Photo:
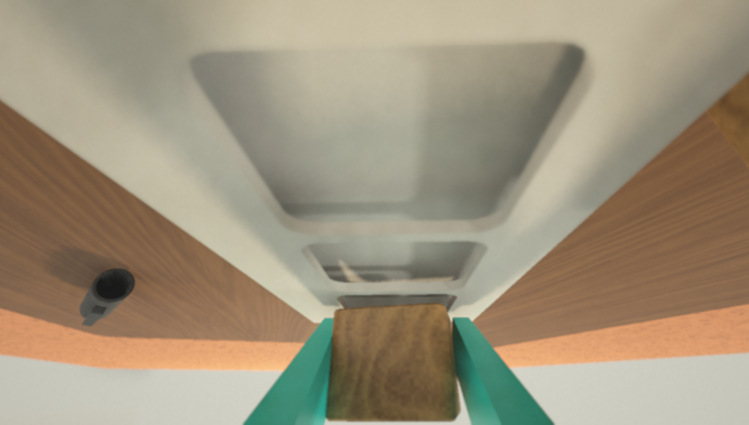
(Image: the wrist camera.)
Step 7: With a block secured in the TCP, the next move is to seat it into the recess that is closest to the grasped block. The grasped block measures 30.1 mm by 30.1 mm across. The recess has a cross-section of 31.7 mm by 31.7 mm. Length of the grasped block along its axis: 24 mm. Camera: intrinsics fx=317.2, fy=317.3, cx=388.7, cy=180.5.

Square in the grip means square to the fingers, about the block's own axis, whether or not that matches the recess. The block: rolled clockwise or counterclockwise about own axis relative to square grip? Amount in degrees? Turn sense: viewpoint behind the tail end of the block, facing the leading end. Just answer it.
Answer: counterclockwise, 11.9°
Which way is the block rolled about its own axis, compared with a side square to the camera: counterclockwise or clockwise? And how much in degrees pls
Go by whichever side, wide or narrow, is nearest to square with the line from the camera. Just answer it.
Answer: counterclockwise, 11.6°
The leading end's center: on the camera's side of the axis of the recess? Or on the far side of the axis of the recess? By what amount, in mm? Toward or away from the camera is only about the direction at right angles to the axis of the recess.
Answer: far side, 2.1 mm
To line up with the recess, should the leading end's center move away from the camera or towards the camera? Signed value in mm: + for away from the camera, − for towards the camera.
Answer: -2.1
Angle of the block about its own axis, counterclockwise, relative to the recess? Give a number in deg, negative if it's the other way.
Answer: 11.2
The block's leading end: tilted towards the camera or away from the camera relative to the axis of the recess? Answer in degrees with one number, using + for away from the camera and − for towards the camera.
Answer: 0.4
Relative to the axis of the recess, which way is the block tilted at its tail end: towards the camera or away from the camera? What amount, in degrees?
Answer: towards, 0.4°
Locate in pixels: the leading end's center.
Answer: (397, 315)
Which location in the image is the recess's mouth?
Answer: (397, 307)
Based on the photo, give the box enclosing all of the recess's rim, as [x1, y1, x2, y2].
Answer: [333, 293, 459, 317]
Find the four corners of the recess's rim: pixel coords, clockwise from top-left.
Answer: (333, 294), (459, 293), (445, 316), (350, 317)
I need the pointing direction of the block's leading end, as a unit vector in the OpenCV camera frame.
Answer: [-0.01, -0.84, 0.55]
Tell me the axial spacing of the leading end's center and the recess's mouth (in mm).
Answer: 2.0 mm
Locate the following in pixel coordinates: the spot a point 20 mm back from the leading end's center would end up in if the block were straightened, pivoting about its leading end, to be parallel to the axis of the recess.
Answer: (398, 397)
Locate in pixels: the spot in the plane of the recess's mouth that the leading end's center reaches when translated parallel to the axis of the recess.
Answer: (397, 308)
